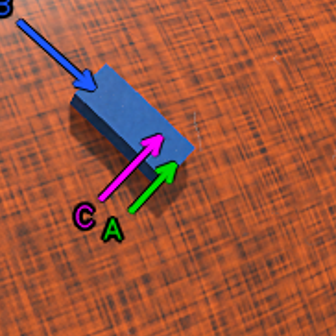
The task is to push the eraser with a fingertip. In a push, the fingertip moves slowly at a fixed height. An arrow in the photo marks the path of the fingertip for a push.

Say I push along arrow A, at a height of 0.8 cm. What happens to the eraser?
It slides, and turns counterclockwise by about 25° (seen from above).
